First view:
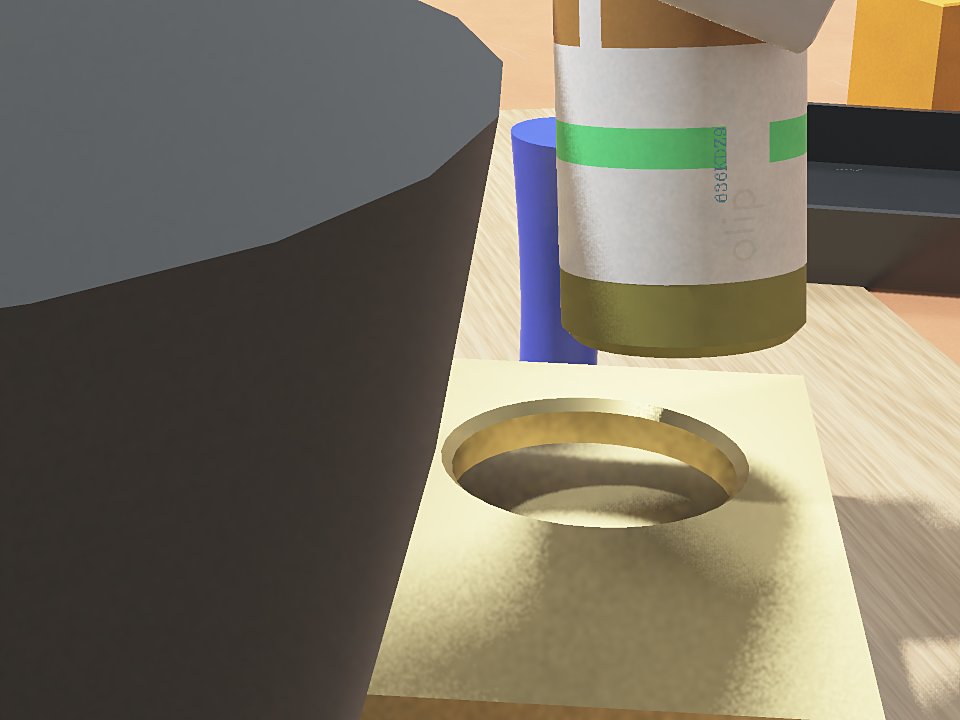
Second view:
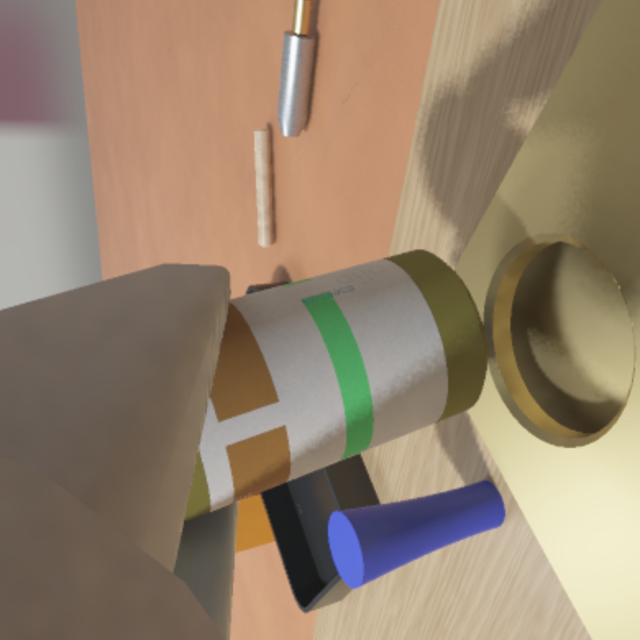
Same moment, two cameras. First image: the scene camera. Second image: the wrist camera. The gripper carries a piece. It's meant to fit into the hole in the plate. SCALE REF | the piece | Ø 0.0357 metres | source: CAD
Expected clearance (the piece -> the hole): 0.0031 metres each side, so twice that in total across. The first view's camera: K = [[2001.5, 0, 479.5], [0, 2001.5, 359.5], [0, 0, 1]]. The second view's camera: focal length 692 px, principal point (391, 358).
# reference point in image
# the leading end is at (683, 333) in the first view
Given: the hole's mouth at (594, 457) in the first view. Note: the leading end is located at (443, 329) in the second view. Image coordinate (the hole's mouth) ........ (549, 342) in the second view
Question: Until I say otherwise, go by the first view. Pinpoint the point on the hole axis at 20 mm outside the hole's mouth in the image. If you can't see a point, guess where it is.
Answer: (601, 330)
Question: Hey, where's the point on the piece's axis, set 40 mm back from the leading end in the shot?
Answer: (680, 58)
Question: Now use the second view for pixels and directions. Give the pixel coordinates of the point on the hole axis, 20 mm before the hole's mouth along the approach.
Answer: (472, 356)
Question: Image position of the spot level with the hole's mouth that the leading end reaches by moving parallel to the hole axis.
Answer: (507, 319)
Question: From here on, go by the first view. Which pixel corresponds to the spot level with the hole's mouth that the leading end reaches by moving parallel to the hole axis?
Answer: (675, 442)
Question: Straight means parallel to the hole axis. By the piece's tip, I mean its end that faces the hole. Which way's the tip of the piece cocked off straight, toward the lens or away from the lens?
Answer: Toward
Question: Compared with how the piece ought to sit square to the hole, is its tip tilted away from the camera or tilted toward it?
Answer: Toward it
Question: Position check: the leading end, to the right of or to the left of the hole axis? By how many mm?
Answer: right, 11.8 mm
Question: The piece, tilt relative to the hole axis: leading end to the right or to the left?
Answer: right
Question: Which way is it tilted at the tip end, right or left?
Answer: right
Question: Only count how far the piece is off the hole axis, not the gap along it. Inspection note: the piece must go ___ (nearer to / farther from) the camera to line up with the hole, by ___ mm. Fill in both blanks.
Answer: Nearer to, 7.4 mm
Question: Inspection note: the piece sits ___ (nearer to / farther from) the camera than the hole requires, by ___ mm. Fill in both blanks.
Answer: Farther from, 7.4 mm
